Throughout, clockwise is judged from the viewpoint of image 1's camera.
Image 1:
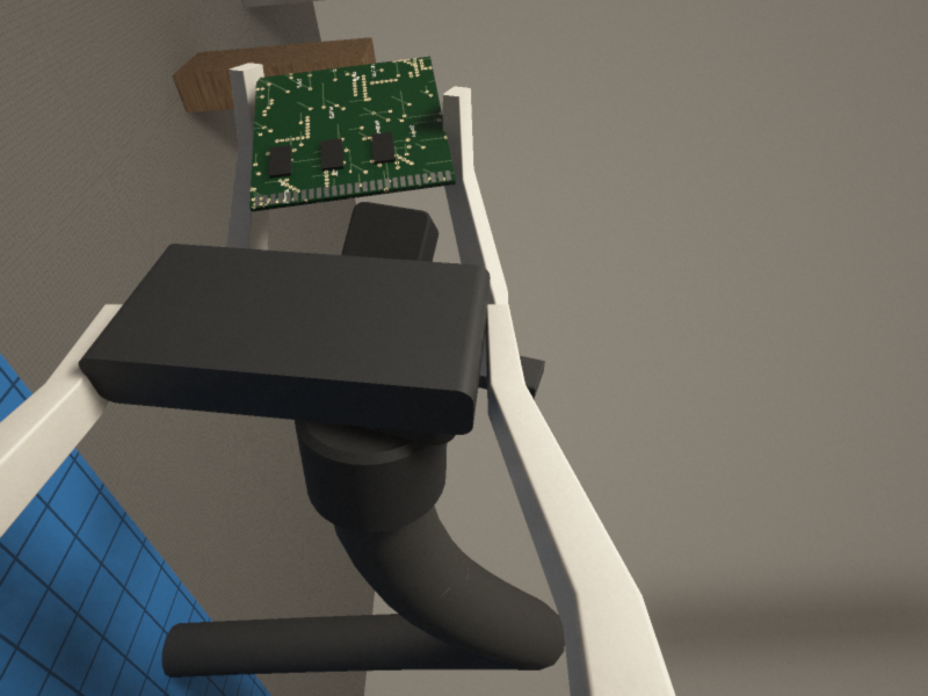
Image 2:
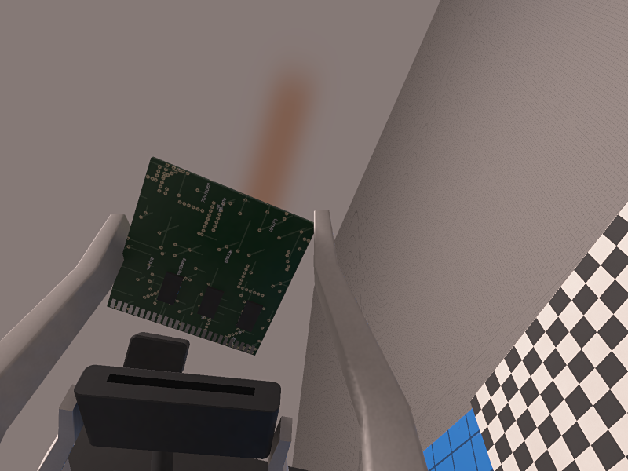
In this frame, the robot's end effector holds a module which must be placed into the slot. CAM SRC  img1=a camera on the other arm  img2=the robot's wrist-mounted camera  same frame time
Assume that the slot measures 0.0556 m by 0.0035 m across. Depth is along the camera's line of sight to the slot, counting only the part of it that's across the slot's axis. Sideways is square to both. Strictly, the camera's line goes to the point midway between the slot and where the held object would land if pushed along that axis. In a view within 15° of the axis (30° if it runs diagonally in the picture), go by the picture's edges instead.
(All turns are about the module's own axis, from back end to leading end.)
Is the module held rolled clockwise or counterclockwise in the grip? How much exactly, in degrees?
3 deg clockwise
